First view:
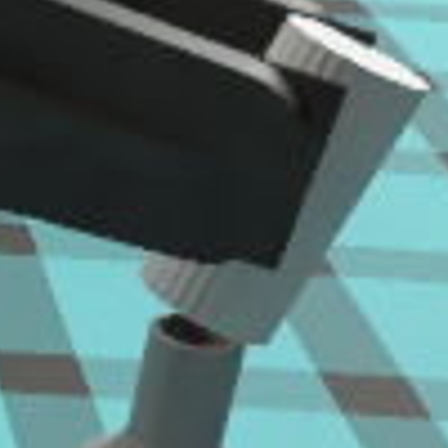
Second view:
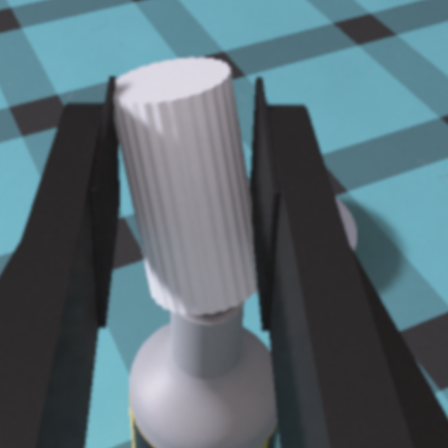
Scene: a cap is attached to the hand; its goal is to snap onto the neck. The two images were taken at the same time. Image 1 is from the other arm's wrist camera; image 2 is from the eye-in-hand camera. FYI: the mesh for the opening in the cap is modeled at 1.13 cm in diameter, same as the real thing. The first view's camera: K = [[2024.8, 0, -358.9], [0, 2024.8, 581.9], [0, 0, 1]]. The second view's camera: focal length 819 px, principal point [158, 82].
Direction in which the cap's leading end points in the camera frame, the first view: [-0.39, 0.79, 0.47]
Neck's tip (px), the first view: [199, 330]
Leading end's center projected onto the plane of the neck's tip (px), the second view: [206, 293]
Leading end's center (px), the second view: [206, 280]
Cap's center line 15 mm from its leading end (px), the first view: [282, 178]
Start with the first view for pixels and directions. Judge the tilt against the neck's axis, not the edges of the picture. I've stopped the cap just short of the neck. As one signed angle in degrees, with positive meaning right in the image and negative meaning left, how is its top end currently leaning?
18°
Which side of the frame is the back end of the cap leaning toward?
Right
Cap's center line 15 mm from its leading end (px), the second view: [187, 179]
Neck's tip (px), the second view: [207, 292]
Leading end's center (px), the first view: [204, 306]
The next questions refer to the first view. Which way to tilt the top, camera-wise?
Toward the camera.
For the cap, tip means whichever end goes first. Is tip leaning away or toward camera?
toward
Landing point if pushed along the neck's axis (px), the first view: [198, 329]
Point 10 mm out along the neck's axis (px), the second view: [208, 241]
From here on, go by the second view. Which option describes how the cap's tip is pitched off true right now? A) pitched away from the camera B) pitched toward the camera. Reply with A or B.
B
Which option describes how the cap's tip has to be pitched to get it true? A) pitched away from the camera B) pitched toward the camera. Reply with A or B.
A
